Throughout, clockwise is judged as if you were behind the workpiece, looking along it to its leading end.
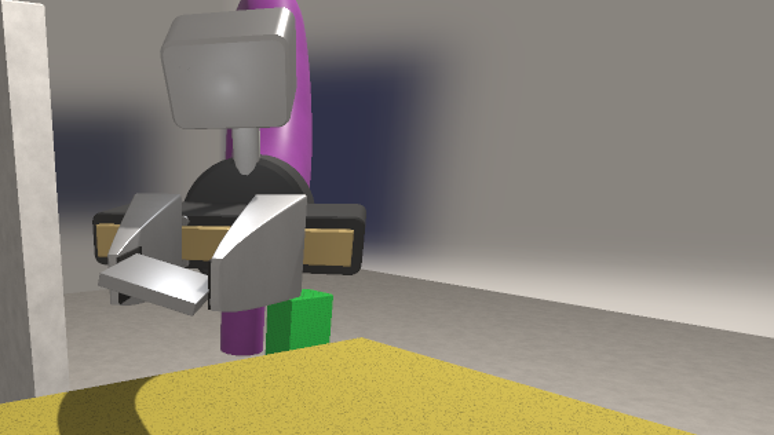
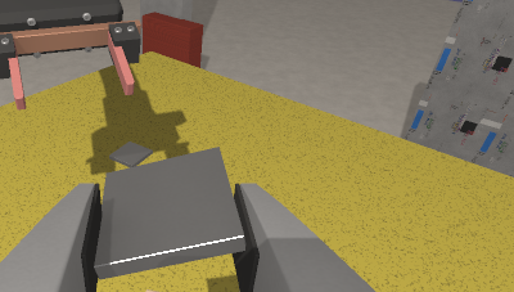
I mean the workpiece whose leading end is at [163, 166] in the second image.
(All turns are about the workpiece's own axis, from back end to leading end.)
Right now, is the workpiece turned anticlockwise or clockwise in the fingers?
Anticlockwise
